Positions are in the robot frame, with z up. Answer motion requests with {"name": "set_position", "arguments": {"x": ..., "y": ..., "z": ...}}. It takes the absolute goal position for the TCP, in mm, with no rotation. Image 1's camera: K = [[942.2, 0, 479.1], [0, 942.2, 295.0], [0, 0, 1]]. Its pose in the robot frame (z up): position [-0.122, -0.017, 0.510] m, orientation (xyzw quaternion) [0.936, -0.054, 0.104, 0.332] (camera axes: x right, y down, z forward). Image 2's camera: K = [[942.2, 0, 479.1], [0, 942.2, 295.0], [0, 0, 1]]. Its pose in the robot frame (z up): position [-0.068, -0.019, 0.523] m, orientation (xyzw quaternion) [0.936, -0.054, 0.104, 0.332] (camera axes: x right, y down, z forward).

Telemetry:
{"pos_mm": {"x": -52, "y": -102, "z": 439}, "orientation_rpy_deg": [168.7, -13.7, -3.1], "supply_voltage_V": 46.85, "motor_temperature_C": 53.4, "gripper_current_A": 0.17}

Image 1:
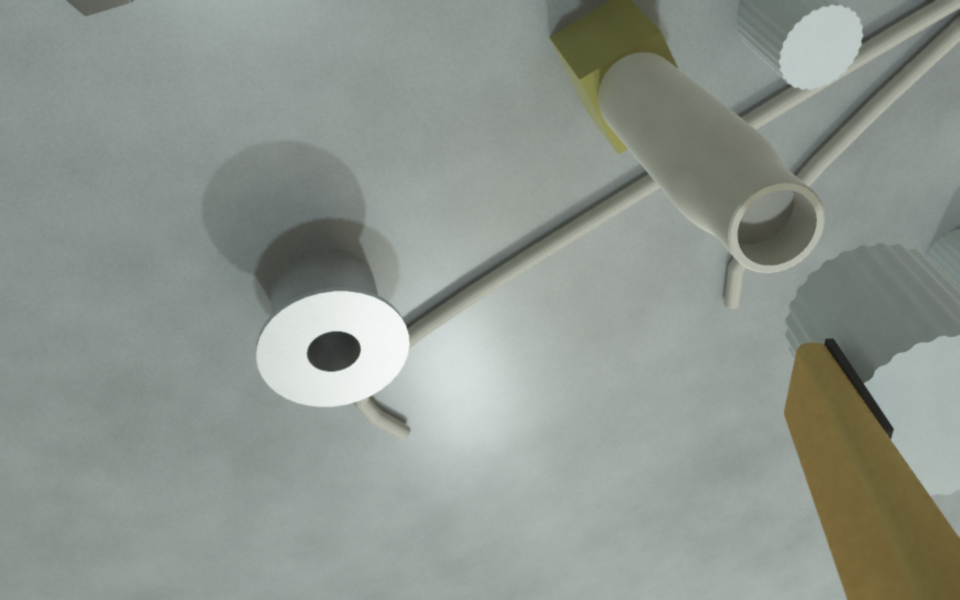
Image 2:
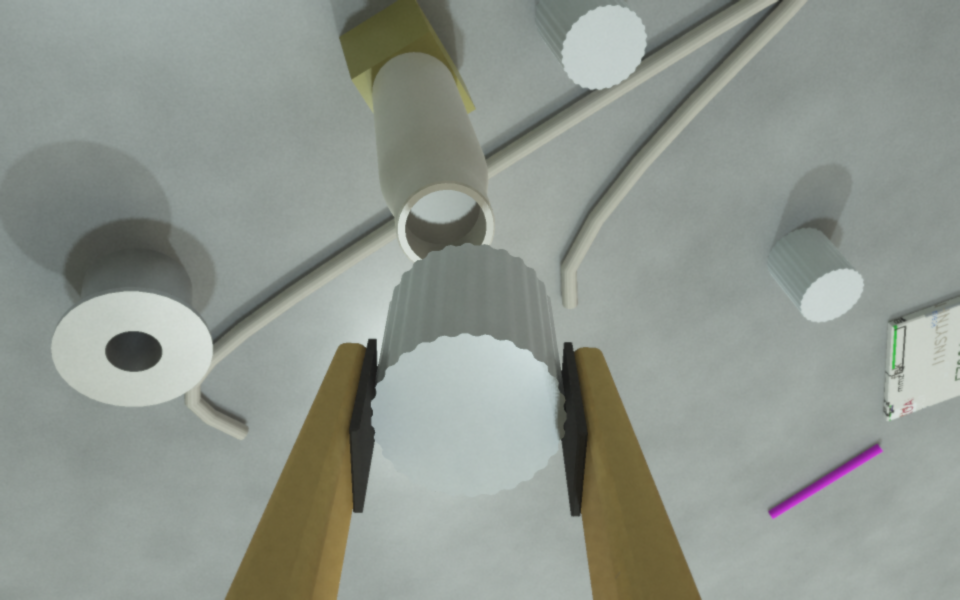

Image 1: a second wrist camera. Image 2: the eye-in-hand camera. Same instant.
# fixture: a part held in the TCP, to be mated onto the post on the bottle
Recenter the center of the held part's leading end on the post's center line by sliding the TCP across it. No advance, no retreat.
{"name": "set_position", "arguments": {"x": -53, "y": -101, "z": 439}}
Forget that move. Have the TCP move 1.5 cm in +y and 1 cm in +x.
{"name": "set_position", "arguments": {"x": -42, "y": -87, "z": 439}}
